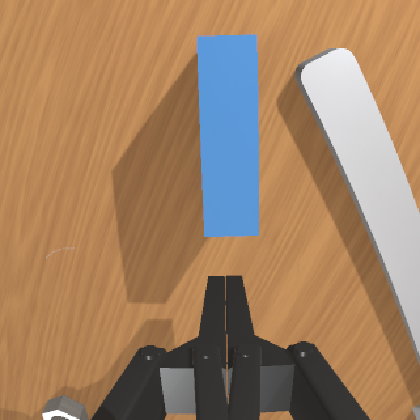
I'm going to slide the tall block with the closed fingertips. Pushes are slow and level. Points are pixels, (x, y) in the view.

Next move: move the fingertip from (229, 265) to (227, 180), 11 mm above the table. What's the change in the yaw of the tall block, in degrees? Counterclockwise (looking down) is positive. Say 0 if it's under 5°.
0
